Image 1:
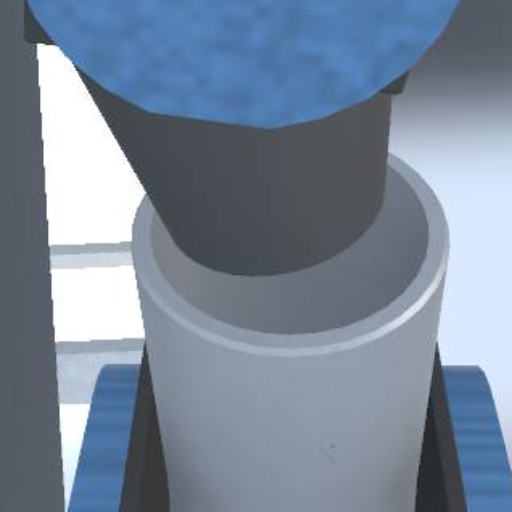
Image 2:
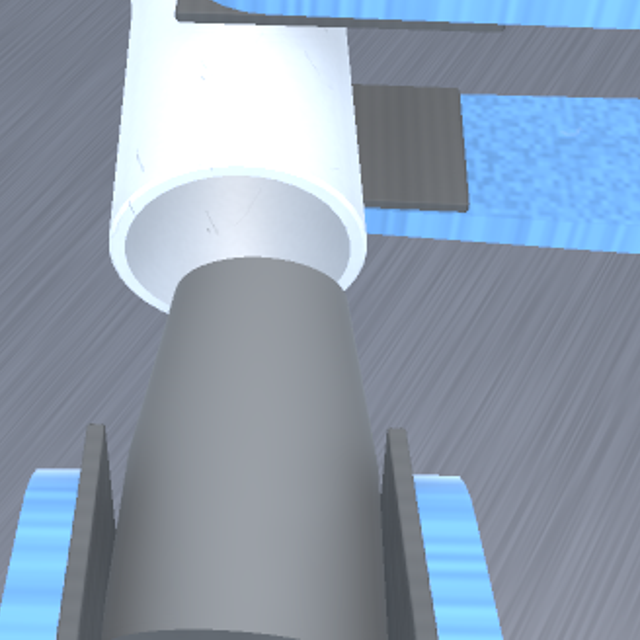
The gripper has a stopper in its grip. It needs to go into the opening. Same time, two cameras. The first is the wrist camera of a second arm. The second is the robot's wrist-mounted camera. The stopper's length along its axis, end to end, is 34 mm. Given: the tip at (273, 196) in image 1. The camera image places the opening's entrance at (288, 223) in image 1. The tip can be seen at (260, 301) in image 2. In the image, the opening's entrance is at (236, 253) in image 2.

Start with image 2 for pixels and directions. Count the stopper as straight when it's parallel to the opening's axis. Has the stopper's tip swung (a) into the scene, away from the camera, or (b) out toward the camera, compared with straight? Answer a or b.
b
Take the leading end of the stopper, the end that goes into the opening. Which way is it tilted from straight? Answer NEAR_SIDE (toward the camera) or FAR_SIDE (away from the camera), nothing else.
NEAR_SIDE
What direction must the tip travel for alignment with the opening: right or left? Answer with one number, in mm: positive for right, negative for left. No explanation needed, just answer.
-2.3
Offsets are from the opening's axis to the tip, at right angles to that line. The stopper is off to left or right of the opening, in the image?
Right
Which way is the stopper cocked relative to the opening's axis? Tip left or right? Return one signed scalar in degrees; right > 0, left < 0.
+3
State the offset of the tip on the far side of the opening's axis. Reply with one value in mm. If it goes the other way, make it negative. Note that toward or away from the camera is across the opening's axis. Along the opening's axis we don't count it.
+1.1
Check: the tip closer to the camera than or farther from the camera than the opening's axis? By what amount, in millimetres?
1.1 mm farther
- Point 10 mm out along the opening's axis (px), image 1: (287, 130)
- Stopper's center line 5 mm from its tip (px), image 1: (262, 145)
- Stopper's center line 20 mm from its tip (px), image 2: (250, 499)
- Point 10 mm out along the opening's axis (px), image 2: (236, 333)
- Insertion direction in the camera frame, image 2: [0.05, -0.72, 0.69]
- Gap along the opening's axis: 5.3 mm
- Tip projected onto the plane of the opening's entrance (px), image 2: (259, 260)
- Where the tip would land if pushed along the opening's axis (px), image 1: (274, 244)
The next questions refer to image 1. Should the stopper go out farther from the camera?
Yes
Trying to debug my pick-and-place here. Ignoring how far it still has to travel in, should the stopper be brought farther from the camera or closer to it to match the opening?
Farther
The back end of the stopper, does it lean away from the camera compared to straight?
Yes
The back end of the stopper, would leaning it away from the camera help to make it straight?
No
